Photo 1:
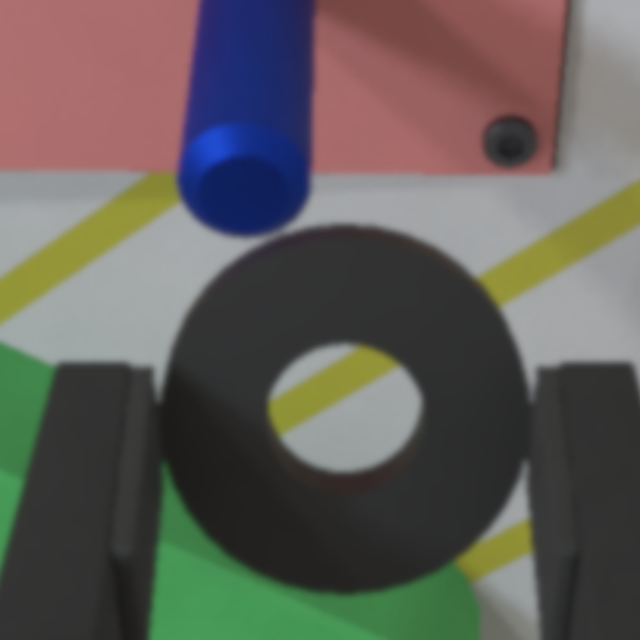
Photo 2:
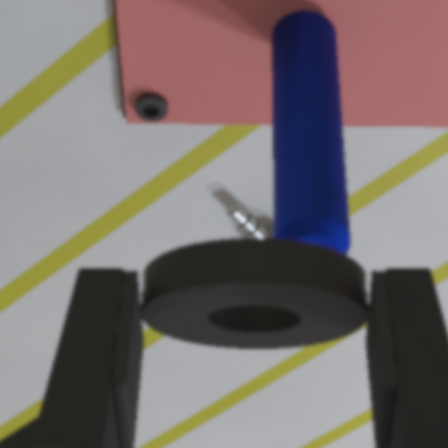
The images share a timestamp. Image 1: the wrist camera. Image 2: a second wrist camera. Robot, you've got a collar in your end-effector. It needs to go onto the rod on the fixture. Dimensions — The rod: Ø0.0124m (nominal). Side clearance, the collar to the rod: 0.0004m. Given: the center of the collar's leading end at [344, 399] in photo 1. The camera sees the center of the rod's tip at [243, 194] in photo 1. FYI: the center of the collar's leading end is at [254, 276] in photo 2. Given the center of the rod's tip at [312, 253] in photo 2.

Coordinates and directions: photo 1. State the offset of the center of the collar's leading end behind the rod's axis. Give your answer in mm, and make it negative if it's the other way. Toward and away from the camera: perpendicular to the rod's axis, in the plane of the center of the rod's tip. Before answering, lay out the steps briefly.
Photo 1: leading end at [344, 399], rod at [243, 194]
Photo 2: leading end at [254, 276], rod at [312, 253]
Let g be the gap along the axis, d the offset away from photo 1's camera, and s the offset to the right in photo 1
s ≈ 9.6 mm
In photo 1 it looks 17.1 mm out along the axis: 0.54 g + 0.84 d - 0.04 s = 17.1
In photo 2 it looks 2.9 mm out along the axis: 0.75 g - 0.66 d - 0.07 s = 2.9
Solving: g = 14.7 mm, d = 11.3 mm
Final answer: +11.3
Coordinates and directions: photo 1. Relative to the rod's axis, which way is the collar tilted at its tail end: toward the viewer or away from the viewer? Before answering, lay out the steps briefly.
If it were straight, the collar would be seen about 39° from end-on
It's seen about 17° from end-on
Its tail end leans 39 - 17 = 22° toward the viewer, so its leading end points away from the viewer
Final answer: toward
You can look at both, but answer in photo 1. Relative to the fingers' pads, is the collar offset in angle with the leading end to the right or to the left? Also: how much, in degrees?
left, 1 degree
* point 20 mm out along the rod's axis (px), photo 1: [233, 326]
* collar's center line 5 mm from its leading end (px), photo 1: [345, 416]
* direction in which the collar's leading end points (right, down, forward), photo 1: [-0.01, -0.25, 0.97]
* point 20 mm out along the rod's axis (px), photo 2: [316, 356]
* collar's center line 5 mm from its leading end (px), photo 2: [254, 310]
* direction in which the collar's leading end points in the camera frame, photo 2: [0.01, -0.93, 0.36]
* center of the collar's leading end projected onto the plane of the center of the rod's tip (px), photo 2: [255, 201]
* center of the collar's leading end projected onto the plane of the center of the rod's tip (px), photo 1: [344, 300]
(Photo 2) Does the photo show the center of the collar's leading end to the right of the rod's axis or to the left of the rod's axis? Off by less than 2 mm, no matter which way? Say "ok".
left
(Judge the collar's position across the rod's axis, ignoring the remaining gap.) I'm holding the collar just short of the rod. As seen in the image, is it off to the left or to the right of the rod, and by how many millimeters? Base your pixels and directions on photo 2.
To the left, 8.7 mm
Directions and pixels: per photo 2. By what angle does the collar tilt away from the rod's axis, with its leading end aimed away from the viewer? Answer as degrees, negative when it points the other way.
-21
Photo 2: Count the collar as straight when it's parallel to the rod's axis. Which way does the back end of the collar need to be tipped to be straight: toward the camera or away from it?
The back end needs to be tipped toward the camera.
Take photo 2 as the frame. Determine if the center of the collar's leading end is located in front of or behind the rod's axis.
in front
